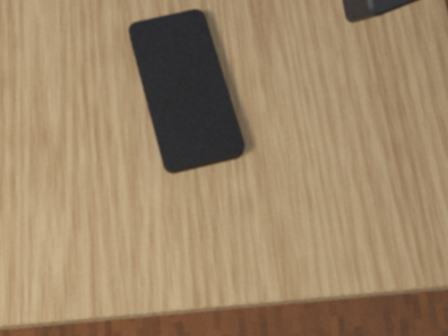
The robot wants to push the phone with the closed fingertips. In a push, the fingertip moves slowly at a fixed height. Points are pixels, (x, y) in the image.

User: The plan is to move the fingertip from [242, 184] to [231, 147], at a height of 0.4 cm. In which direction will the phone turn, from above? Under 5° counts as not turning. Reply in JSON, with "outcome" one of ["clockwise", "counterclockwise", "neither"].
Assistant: {"outcome": "neither"}
